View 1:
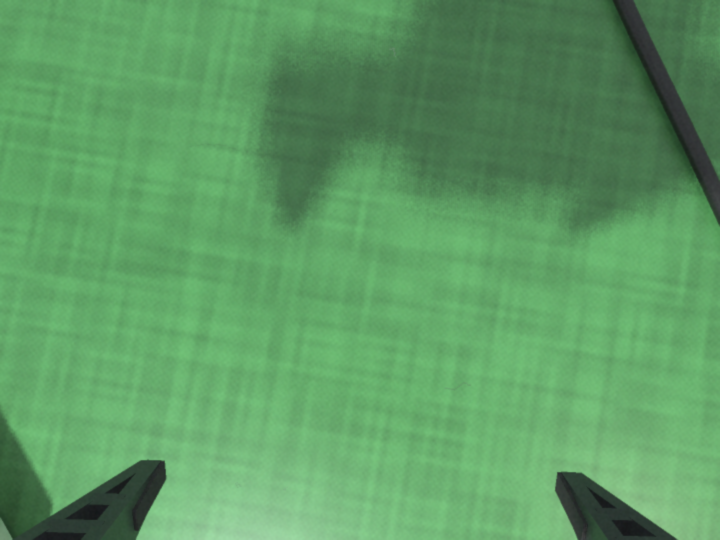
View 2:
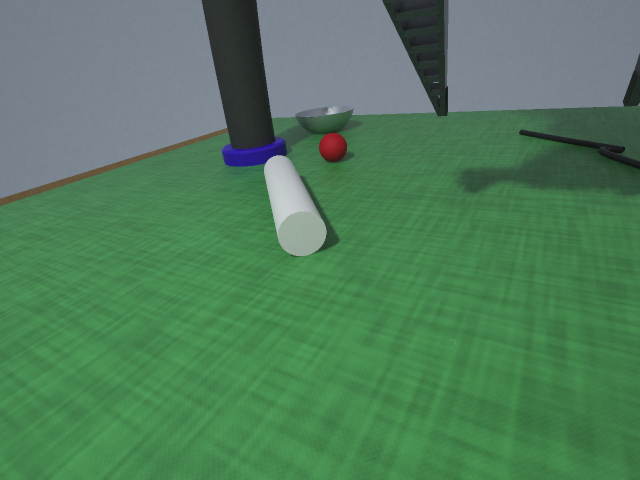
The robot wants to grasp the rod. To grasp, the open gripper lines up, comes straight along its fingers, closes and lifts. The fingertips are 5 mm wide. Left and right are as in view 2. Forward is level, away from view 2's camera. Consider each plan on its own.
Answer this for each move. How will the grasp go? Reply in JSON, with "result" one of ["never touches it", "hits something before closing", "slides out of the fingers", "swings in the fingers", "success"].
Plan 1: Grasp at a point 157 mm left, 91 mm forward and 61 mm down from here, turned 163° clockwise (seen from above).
{"result": "success"}
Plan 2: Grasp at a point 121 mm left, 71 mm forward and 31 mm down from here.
{"result": "never touches it"}
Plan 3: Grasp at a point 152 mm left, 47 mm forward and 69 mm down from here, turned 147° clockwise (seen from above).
{"result": "success"}
